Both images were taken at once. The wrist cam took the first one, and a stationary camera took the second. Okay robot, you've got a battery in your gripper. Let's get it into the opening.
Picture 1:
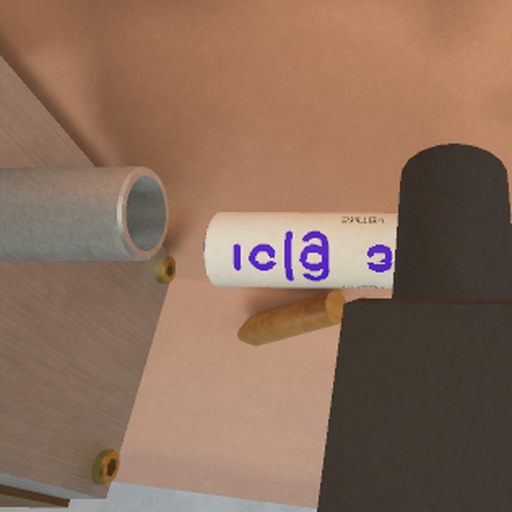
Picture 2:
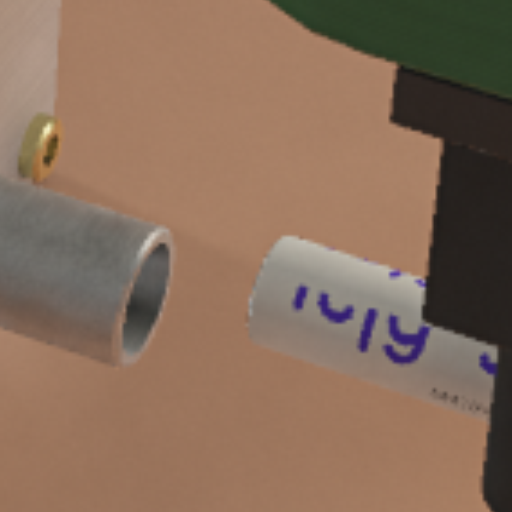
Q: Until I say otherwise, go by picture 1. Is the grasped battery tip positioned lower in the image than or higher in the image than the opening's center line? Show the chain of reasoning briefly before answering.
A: Tip at [217, 248], opening at [147, 213]
Gap along the axis ≈ 11.7 mm
Pushed straight in, it lands at [135, 249]
Its miss has a component of 35.6 px down in the image
Scale that way ≈ 6.99 px/mm
Offset = 35.6 / 6.99 = 5.1 mm
Answer: Lower
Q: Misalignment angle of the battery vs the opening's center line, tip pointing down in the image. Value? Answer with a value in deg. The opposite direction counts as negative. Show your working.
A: Tip at [217, 248]
20 mm back along its center line: [360, 250]
If it were straight, that would be at [359, 248]
The difference has a component of 2.3 px down in the image
At about 7.17 px/mm, that's 2.3 / 7.17 = 0.3 mm
Its tail end leans asin(0.3 / 20) = 1° that way, so its tip points up in the image
Answer: -1
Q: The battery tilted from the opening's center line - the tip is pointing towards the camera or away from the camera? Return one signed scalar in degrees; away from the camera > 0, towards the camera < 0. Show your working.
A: Tip at [217, 248]
20 mm back along its center line: [360, 250]
If it were straight, that would be at [359, 248]
The difference has a component of 0.2 px away from the camera
At about 1.15 px/mm, that's 0.2 / 1.15 = 0.2 mm
Its tail end leans asin(0.2 / 20) = 1° that way, so its tip points towards the camera
Answer: -1
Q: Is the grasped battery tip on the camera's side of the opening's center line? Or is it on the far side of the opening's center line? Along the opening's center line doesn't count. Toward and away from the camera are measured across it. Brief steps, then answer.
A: Picture 1: tip at [217, 248], opening at [147, 213]
Picture 2: tip at [268, 288], opening at [146, 299]
Let g be the gap along the axis, d the offset away from picture 1's camera, and s the offset downward in picture 1
s ≈ 5.1 mm
In picture 1 it looks 8.8 mm out along the axis: 0.88 g + 0.47 d - 0.01 s = 8.8
In picture 2 it looks -4.5 mm across the axis (down is positive): 0.95 d - 0.31 s = -4.5
Solving: g = 11.7 mm, d = -3.1 mm
Answer: Camera's side
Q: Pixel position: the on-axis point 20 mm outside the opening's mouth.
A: [282, 212]
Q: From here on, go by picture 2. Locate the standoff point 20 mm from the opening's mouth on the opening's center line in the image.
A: [349, 366]
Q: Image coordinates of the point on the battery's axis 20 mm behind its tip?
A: [475, 356]
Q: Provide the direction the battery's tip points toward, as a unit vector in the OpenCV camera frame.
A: [-0.83, -0.26, 0.49]
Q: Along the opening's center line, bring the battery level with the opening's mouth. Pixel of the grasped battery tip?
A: [149, 249]
